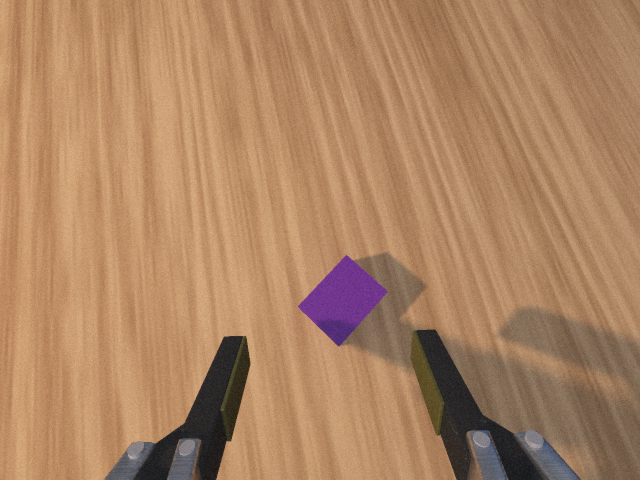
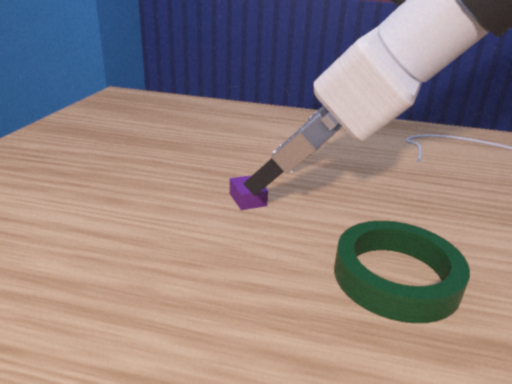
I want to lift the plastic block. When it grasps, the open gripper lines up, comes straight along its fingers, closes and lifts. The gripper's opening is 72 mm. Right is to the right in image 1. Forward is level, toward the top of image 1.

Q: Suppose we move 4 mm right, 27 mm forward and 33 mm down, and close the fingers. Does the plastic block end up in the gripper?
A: Yes

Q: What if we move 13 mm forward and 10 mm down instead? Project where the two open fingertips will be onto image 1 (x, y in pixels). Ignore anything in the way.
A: (254, 321) and (404, 316)

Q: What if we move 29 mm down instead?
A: (261, 348) and (398, 344)

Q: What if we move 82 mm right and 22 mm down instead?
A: (422, 349) and (568, 344)

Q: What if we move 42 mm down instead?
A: (265, 348) and (394, 344)

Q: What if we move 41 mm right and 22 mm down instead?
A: (339, 349) and (484, 344)
